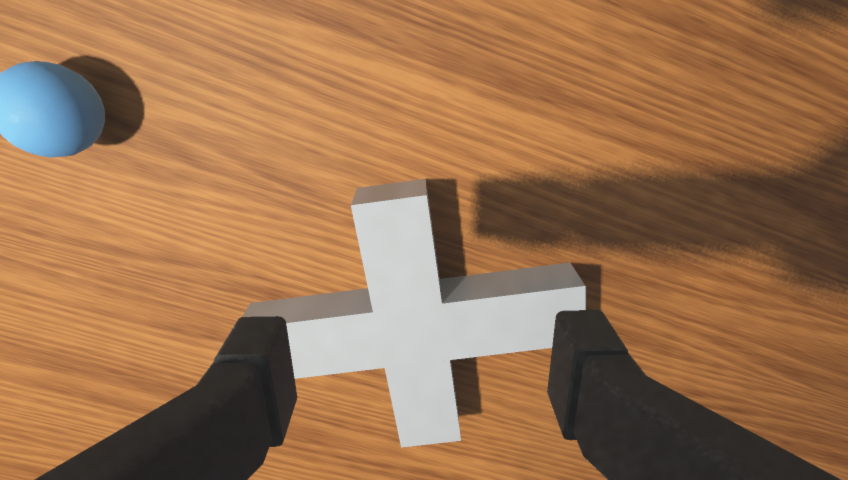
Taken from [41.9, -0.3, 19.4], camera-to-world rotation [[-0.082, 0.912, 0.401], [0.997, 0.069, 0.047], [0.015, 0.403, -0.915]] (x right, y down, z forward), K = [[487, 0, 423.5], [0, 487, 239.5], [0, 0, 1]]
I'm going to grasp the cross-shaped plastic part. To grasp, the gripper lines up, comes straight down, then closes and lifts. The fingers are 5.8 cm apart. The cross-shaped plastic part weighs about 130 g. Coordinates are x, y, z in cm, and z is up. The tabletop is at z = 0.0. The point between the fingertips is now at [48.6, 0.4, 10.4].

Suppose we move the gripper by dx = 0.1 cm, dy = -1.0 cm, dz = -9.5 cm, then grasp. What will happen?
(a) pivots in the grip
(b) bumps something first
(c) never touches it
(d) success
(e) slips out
d

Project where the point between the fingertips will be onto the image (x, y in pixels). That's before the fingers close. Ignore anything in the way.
[395, 211]

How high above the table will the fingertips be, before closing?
0.9 cm
